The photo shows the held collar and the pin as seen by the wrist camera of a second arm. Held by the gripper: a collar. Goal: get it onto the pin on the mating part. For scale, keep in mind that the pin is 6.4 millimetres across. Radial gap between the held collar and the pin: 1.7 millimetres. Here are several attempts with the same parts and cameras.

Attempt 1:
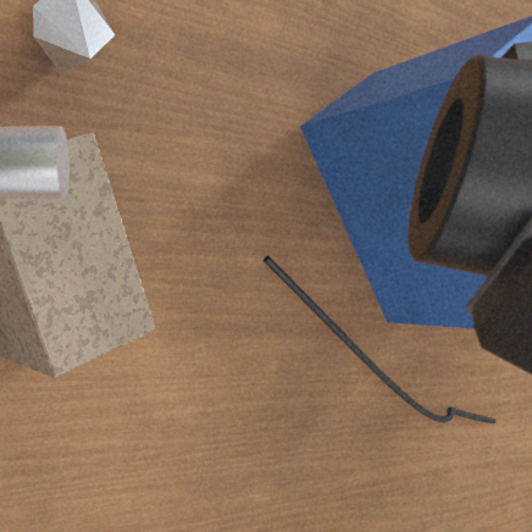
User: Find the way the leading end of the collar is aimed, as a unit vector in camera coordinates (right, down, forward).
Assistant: [-0.96, -0.23, 0.19]

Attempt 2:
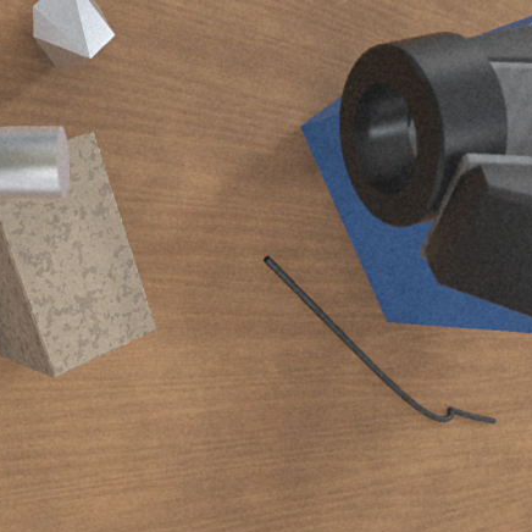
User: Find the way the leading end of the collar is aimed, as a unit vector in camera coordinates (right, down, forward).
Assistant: [-0.96, 0.24, -0.14]

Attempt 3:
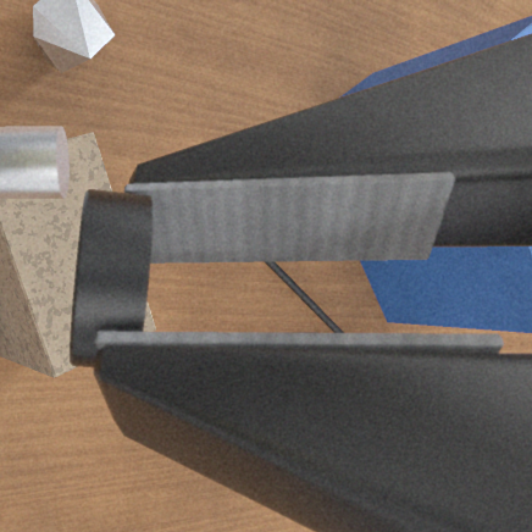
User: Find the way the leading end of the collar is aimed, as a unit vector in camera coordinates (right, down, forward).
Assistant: [-0.99, -0.09, -0.10]

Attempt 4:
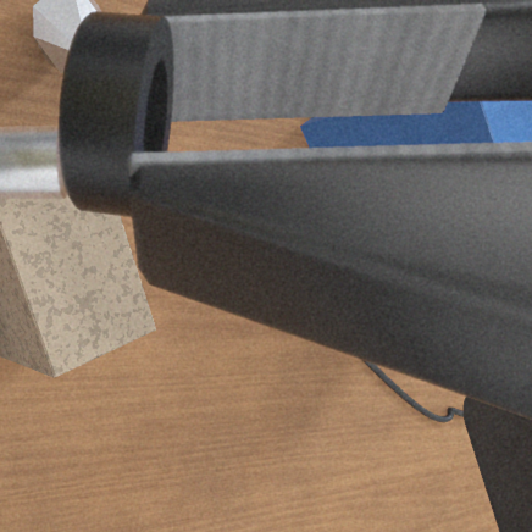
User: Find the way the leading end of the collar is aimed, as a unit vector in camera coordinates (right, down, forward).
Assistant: [-0.98, -0.15, 0.14]

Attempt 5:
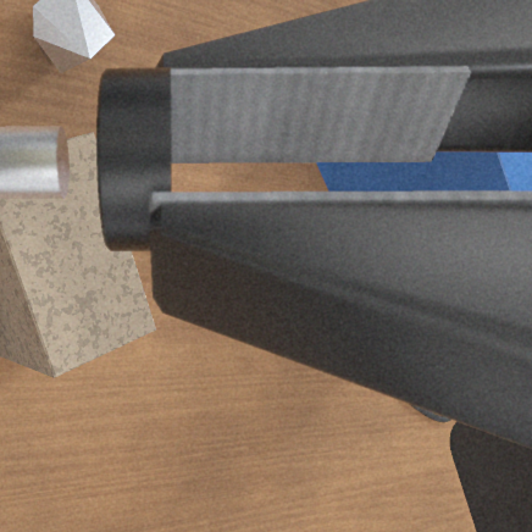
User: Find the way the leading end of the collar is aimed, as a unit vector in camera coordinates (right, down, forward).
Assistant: [-1.00, 0.00, 0.03]

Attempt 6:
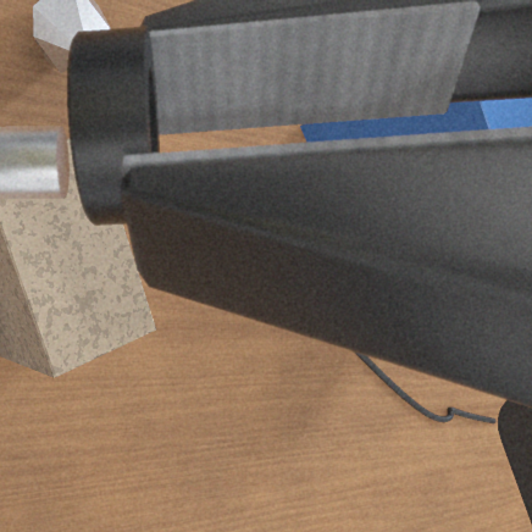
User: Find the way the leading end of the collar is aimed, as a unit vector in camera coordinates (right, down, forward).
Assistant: [-1.00, 0.04, 0.07]

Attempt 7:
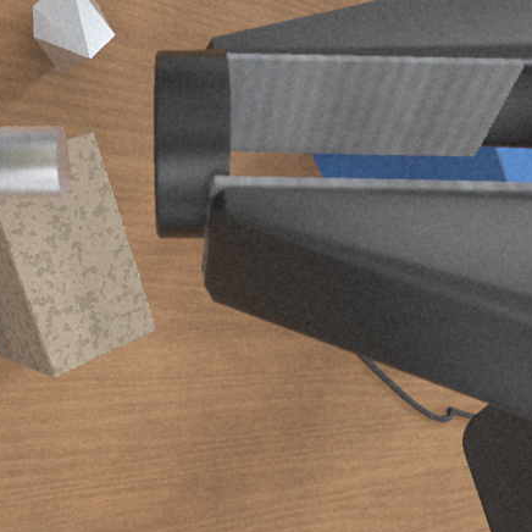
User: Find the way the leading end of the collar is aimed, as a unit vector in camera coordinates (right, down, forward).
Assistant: [-1.00, 0.00, 0.03]

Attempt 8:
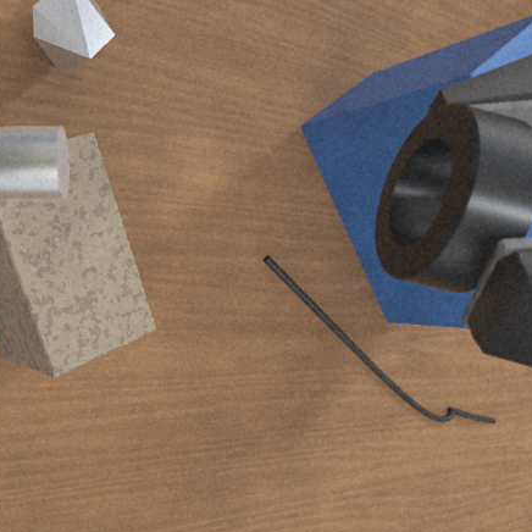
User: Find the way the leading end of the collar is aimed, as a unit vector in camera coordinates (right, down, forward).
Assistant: [-0.97, -0.22, -0.09]
